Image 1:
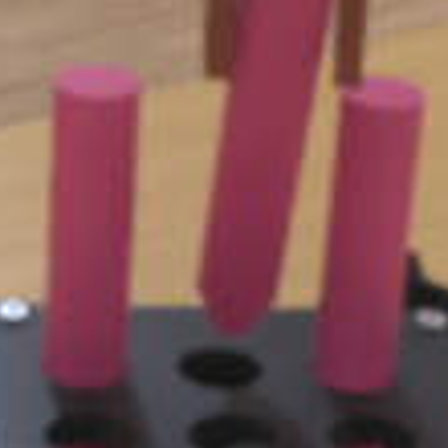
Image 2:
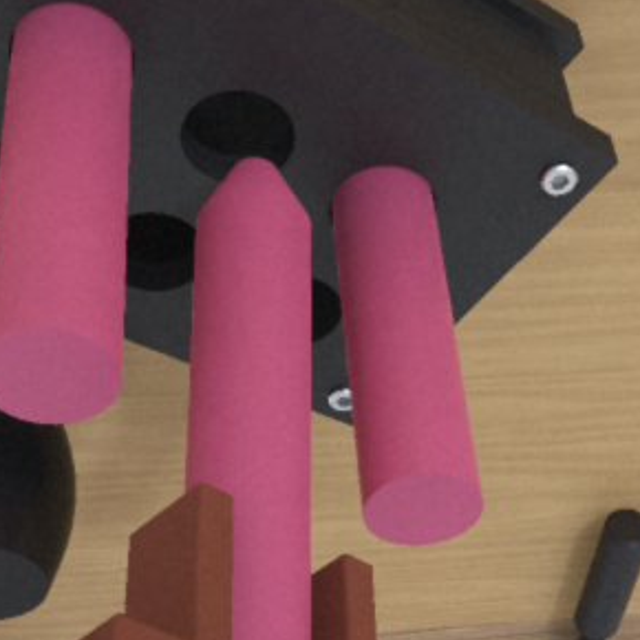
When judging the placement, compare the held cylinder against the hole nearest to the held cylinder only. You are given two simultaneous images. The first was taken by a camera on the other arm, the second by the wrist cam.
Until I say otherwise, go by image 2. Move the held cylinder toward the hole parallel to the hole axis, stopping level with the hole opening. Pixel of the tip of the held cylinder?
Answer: [253, 135]
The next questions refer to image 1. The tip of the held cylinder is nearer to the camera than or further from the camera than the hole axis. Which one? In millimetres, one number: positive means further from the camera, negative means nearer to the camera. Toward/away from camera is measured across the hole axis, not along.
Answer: 1
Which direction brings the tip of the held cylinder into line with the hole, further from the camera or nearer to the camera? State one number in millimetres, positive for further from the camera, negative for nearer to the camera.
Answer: -1
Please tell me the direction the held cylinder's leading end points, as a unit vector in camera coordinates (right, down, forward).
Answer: [-0.16, 0.79, 0.60]
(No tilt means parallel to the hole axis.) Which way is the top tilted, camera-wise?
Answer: Toward the camera.
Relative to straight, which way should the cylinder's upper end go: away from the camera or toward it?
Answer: Its upper end should go away from the camera.
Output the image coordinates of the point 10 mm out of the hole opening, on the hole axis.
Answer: [224, 312]
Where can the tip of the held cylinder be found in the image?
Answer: [230, 327]
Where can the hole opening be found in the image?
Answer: [219, 368]
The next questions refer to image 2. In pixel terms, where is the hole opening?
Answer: [237, 138]
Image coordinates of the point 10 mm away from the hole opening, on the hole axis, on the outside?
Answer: [240, 193]
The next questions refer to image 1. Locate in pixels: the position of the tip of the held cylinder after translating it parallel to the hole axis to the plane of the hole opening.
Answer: [227, 364]
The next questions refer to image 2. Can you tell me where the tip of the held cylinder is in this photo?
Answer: [255, 172]
